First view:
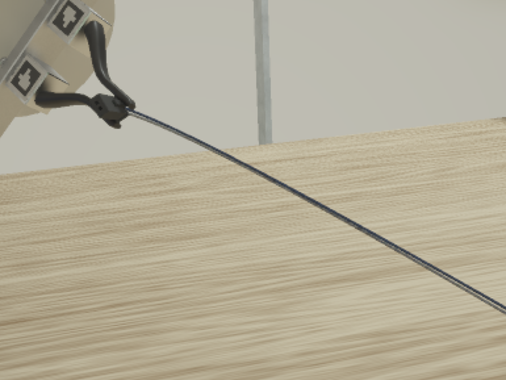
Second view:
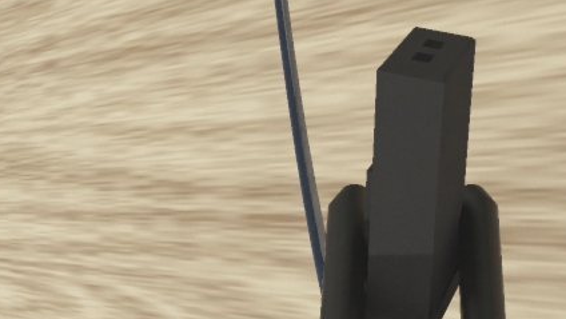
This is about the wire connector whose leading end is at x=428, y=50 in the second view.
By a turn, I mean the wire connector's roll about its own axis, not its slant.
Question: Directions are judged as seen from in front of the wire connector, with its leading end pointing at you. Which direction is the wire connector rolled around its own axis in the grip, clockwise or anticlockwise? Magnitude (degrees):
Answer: 19° clockwise
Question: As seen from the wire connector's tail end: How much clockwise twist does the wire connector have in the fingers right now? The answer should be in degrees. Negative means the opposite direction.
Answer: -19
